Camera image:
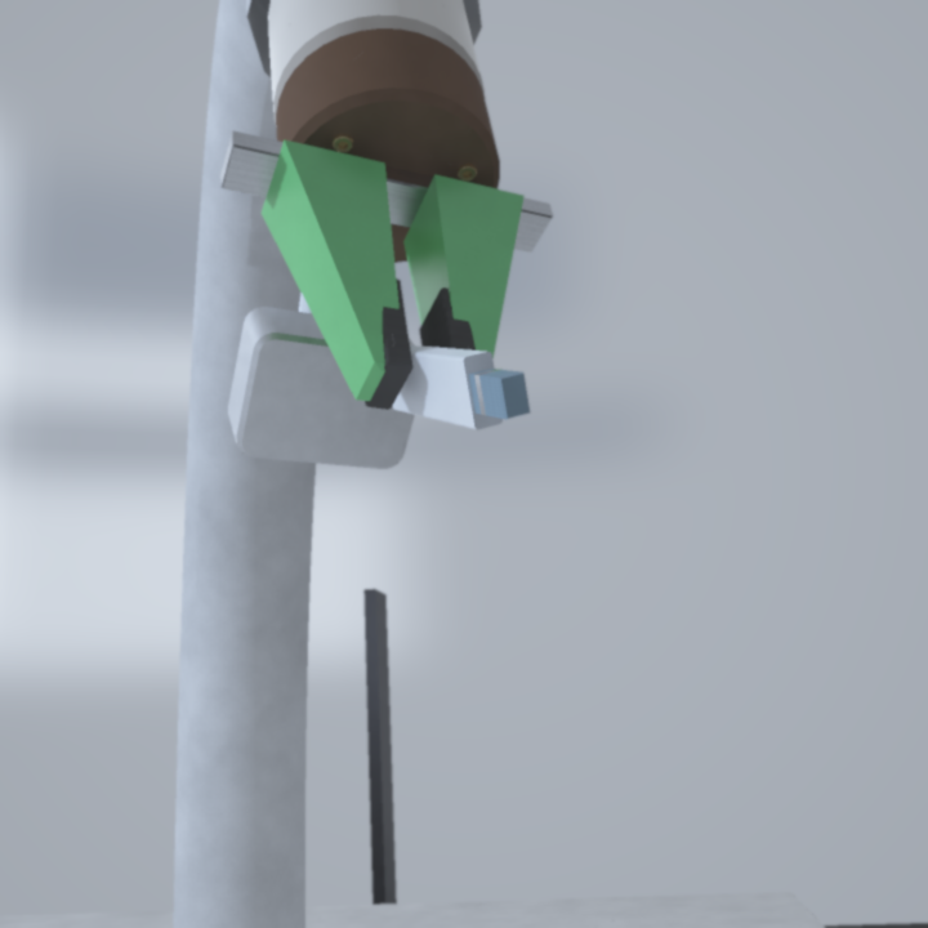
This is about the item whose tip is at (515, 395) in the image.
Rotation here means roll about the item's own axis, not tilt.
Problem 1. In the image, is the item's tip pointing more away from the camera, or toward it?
Toward
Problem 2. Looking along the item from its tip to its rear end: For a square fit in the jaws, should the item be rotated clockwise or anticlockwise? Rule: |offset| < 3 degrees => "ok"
Clockwise
